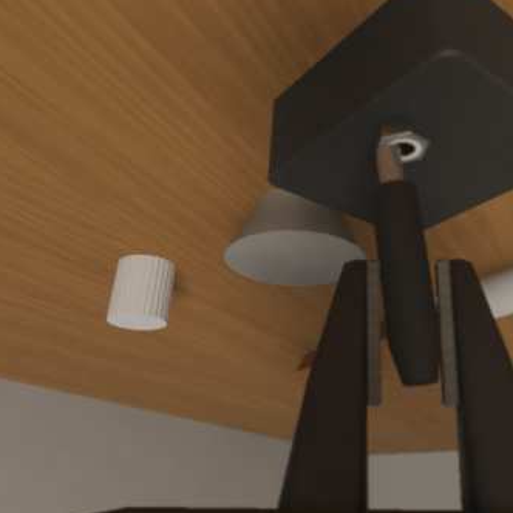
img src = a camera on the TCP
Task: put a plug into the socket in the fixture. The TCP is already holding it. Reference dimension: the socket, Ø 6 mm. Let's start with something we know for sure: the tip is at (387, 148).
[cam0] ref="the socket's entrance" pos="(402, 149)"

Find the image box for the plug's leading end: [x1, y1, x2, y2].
[378, 143, 396, 153]
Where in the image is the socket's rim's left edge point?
(389, 150)
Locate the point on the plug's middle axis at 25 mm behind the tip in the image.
(402, 253)
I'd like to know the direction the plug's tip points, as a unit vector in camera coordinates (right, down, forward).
[-0.09, -0.88, 0.47]
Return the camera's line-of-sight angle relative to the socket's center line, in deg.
56 deg
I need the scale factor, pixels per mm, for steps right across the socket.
4.4
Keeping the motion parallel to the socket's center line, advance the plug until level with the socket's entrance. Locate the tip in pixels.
(387, 140)
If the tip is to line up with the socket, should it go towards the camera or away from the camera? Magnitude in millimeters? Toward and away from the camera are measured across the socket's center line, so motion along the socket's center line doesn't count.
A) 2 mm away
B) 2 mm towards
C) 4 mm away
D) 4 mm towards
C
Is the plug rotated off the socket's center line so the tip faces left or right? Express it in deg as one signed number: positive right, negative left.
-4
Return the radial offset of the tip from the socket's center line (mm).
5 mm
